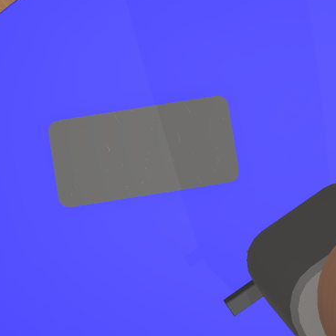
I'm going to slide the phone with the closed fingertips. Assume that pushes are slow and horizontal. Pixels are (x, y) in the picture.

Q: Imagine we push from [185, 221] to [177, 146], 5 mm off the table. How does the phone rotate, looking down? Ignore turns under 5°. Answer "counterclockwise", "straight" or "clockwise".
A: counterclockwise
